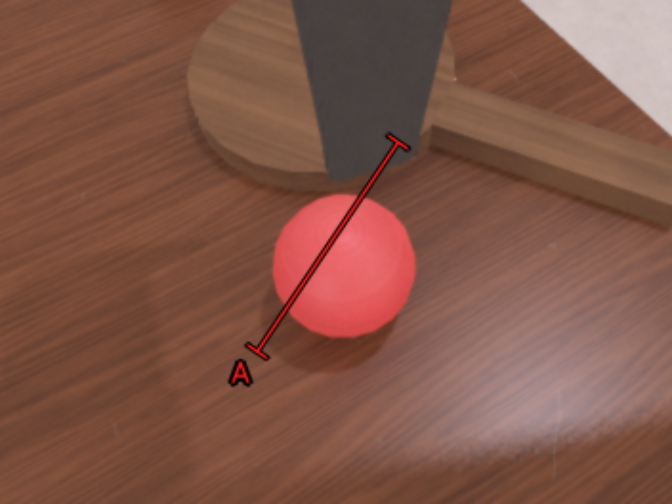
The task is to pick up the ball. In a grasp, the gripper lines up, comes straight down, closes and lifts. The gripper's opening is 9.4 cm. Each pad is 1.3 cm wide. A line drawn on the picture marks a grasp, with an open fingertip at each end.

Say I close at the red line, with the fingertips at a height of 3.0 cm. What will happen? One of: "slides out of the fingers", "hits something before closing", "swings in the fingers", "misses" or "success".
success
